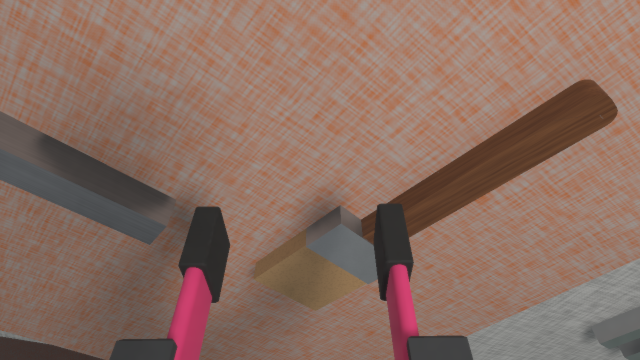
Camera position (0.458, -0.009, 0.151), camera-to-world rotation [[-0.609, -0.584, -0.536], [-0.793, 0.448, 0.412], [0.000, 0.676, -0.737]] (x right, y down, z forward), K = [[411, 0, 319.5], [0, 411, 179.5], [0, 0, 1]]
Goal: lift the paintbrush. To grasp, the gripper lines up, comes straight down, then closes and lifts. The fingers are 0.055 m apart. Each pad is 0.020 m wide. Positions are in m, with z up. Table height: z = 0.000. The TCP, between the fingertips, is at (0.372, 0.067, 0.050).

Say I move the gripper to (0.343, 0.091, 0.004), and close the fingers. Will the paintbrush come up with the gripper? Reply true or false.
false
